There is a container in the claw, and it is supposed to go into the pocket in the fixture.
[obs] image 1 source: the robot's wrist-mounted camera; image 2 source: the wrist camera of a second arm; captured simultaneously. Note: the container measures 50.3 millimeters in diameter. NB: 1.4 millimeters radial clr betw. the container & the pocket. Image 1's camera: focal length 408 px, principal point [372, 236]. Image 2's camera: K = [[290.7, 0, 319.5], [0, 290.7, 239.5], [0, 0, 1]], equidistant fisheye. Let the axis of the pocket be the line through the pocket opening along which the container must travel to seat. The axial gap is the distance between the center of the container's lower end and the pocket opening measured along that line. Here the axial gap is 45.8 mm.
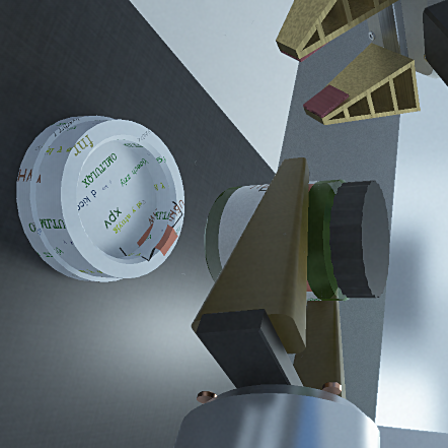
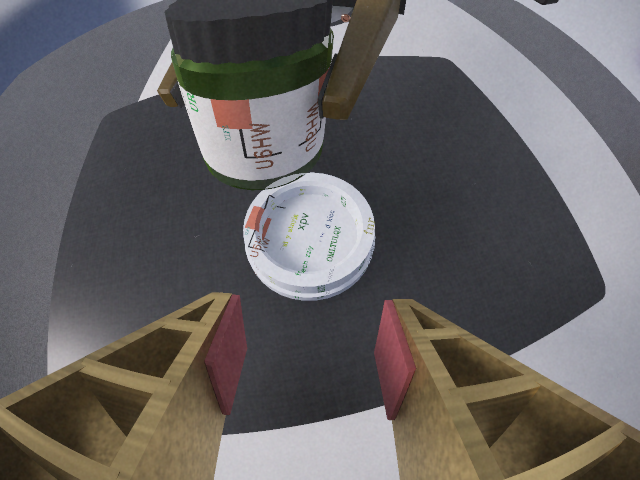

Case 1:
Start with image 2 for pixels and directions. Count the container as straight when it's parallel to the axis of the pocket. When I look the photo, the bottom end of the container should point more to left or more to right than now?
right
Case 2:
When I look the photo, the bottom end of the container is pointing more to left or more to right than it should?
left
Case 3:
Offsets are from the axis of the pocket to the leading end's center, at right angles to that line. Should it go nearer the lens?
Yes
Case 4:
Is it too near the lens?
No
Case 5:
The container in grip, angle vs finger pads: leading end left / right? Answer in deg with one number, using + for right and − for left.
-4
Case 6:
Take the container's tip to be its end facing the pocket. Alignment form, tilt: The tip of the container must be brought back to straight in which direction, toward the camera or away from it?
The tip must be brought back 2° toward the camera.
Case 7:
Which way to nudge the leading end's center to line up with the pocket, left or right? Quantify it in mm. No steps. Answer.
15.2 mm right
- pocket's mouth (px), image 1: [134, 200]
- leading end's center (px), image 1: [237, 243]
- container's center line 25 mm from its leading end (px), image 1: [288, 241]
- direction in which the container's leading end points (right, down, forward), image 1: [-0.97, 0.03, 0.25]
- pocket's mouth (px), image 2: [308, 223]
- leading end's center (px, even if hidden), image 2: [262, 145]
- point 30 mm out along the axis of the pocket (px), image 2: [305, 187]
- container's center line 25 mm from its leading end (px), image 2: [257, 98]
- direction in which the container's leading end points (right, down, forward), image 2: [-0.06, 0.45, 0.89]
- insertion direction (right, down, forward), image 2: [0.01, 0.47, 0.88]
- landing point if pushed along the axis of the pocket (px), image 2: [276, 206]
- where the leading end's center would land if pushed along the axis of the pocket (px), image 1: [148, 241]
